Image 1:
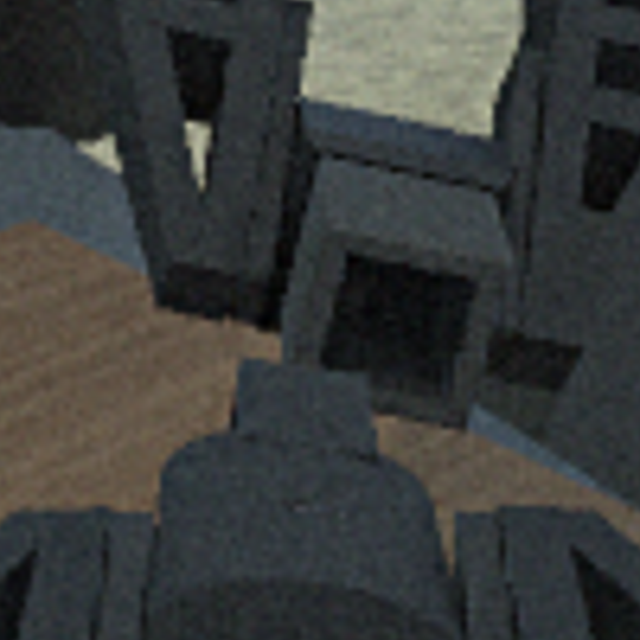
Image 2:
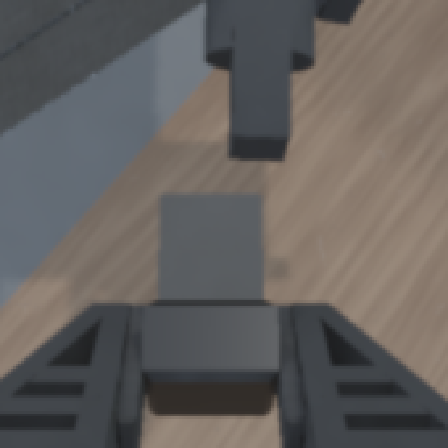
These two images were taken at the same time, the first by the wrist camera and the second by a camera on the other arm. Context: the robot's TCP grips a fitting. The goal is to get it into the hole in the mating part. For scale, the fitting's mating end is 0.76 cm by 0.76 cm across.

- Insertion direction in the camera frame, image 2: [0.00, 0.91, -0.42]
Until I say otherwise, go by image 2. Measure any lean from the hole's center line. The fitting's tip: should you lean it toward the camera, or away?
toward
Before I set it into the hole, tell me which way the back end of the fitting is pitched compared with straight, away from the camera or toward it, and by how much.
Toward the camera by 5°
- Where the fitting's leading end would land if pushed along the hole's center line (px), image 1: [289, 355]
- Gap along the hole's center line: 11.6 mm
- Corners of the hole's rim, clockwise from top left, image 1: [348, 254], [478, 281], [445, 403], [317, 376]
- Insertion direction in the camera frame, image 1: [-0.03, -0.39, 0.92]
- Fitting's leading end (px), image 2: [258, 149]
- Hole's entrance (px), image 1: [397, 329]
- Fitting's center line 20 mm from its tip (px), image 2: [260, 18]
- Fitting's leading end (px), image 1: [292, 424]
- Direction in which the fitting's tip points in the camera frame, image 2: [-0.02, 0.94, -0.33]
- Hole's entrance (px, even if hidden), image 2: [210, 216]
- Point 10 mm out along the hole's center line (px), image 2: [210, 147]
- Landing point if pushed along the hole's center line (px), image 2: [260, 227]
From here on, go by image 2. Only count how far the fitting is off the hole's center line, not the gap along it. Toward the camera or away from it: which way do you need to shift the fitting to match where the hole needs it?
Toward
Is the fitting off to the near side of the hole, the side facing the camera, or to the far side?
far
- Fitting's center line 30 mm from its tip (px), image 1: [304, 602]
